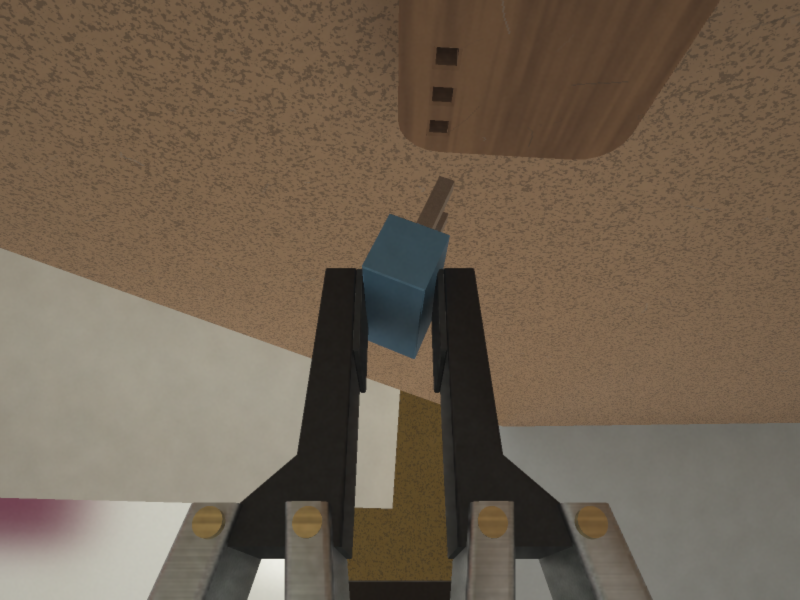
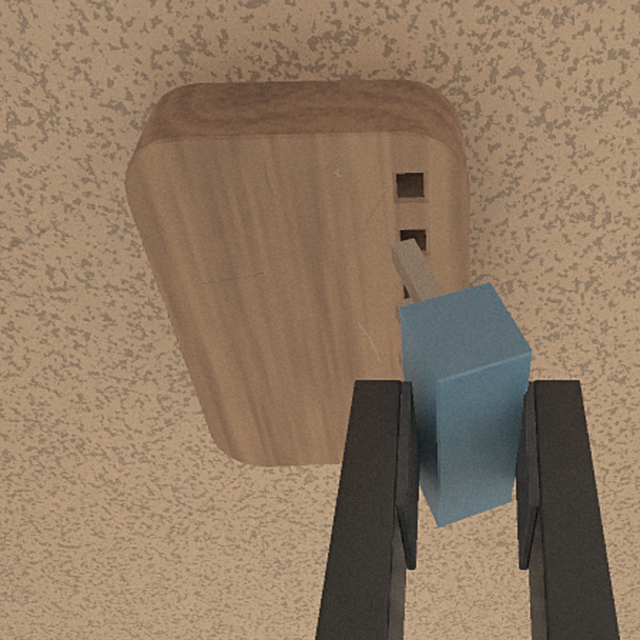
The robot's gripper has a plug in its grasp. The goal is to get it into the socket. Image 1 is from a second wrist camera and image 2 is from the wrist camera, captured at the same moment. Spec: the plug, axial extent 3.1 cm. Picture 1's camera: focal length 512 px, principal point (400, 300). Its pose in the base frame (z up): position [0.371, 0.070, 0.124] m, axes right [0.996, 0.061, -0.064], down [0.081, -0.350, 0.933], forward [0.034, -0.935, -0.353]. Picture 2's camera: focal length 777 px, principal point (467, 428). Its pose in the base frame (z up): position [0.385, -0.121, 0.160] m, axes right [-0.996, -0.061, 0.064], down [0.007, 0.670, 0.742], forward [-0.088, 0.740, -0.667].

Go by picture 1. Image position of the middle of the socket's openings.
(442, 96)
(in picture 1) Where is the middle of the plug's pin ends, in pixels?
(441, 215)
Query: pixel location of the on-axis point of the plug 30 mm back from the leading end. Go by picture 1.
(392, 317)
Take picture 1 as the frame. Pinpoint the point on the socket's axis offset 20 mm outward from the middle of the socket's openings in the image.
(439, 163)
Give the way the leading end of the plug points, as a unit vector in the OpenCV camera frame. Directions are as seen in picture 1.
[0.39, -0.82, 0.42]
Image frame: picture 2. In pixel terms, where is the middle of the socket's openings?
(413, 242)
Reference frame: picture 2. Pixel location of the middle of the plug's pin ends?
(406, 307)
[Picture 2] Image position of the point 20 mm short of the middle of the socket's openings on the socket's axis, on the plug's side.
(415, 307)
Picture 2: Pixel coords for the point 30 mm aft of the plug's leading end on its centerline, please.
(478, 447)
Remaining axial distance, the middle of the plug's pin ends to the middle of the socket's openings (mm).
29 mm
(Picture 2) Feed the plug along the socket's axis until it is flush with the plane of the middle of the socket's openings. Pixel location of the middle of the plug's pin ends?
(404, 207)
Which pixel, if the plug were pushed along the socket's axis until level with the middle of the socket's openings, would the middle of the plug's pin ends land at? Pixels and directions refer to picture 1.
(444, 118)
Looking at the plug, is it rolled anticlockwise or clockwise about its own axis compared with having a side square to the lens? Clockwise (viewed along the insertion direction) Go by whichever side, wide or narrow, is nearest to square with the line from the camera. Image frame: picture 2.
Clockwise
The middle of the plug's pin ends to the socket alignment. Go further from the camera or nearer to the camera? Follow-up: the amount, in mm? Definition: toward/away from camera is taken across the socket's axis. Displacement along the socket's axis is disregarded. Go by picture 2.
Further, 8 mm
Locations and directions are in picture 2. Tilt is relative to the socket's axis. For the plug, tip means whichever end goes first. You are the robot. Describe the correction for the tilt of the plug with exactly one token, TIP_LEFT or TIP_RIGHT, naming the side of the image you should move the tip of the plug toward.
TIP_RIGHT
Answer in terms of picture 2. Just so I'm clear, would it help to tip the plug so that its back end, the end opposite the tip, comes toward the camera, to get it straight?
Yes
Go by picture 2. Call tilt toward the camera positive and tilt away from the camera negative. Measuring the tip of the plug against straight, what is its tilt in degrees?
+6°
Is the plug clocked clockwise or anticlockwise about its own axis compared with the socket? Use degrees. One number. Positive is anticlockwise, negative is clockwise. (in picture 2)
0
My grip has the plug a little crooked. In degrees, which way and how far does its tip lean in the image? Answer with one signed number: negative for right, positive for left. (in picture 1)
-19°
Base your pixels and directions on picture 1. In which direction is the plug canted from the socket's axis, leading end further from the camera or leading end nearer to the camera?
Further
